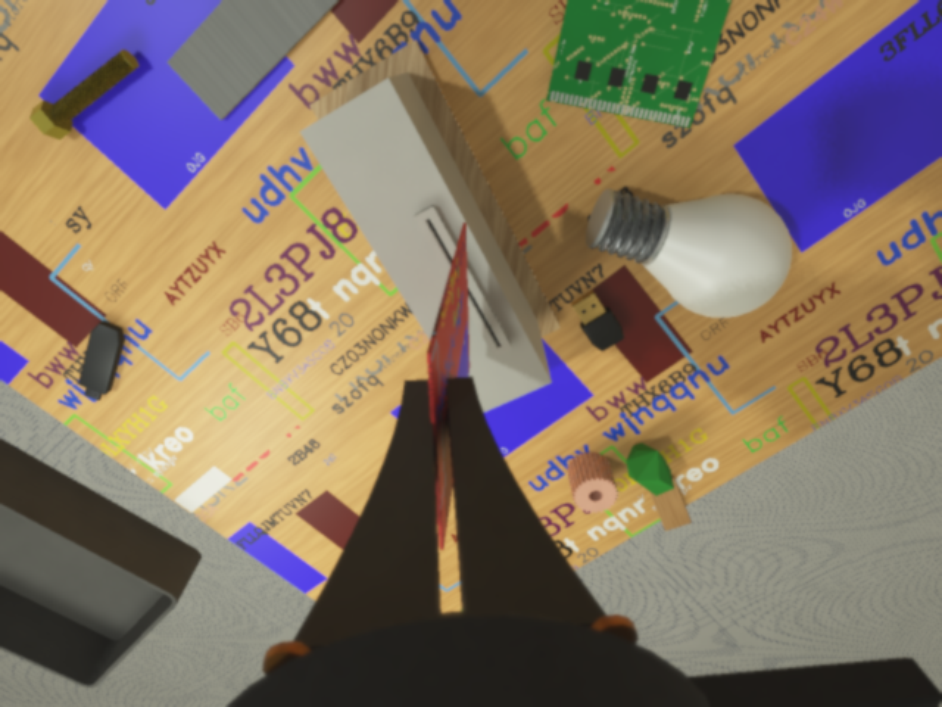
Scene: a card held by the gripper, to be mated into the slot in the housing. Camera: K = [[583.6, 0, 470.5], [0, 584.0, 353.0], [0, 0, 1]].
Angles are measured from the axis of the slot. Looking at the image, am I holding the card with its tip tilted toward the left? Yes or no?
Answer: No

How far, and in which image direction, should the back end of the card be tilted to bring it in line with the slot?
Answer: 3.7° to the right

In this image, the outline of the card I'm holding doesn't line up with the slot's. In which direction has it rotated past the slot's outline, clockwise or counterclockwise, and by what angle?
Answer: Clockwise, 26.7°.

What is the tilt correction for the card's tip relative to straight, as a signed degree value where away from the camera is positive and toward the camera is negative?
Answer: +2.3°

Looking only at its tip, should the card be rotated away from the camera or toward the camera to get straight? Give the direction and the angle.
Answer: Away from the camera, 2.3°
